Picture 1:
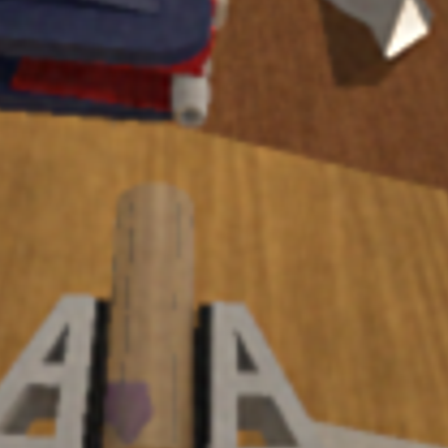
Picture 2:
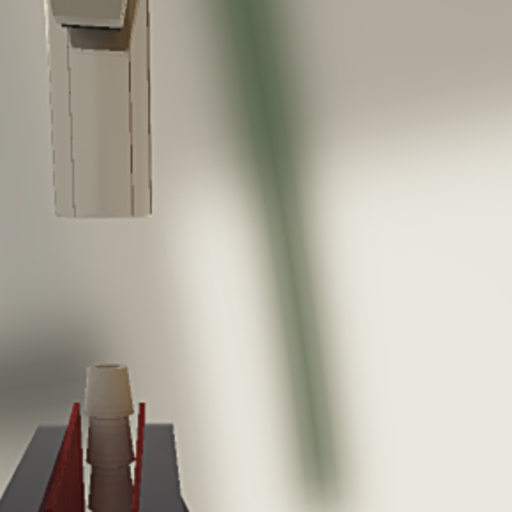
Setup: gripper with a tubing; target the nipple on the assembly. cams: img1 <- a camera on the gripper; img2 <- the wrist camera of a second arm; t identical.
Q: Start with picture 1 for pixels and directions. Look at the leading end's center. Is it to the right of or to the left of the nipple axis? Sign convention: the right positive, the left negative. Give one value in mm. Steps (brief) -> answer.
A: Leading end at [154, 205], nipple at [189, 116]
Gap along the axis ≈ 16.3 mm
Pushed straight on, it lands at [159, 116]
Its miss has a component of 30.6 px to the left
Scale that way ≈ 6.97 px/mm
Offset = 30.6 / 6.97 = 4.4 mm
Final answer: -4.4
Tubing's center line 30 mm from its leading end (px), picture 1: [148, 409]
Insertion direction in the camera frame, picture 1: [0.06, -0.67, 0.74]
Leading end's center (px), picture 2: [103, 217]
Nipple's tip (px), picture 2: [107, 366]
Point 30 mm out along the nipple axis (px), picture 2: [99, 79]
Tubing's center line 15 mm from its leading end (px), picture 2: [99, 60]
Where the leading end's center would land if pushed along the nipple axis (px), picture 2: [108, 372]
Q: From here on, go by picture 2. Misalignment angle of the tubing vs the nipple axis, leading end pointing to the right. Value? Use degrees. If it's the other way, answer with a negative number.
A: 0
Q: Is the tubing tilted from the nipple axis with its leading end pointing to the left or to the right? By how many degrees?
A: 0°
